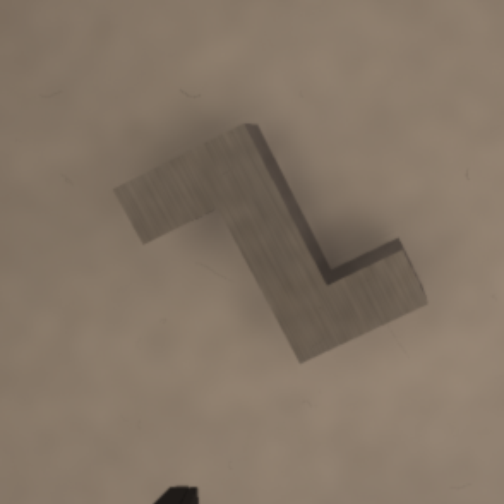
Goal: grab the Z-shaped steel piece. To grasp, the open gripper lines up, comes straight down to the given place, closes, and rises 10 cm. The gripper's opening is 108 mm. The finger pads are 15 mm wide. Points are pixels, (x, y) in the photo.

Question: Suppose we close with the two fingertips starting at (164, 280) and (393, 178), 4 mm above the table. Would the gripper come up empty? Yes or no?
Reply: No
